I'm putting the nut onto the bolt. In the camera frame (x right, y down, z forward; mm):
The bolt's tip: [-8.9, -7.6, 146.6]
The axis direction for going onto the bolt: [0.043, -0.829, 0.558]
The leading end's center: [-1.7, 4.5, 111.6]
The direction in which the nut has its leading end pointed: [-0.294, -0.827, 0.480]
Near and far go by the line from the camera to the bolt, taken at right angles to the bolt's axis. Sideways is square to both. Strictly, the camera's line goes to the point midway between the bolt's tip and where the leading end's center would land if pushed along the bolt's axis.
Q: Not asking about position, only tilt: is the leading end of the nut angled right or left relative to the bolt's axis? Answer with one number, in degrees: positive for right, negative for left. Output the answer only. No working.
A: -20
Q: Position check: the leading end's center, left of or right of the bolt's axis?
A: right
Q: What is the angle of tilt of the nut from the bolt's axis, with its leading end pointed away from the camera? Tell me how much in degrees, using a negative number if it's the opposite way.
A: -2
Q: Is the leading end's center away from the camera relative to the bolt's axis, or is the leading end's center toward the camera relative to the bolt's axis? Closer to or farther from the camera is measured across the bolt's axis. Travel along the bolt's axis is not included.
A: toward
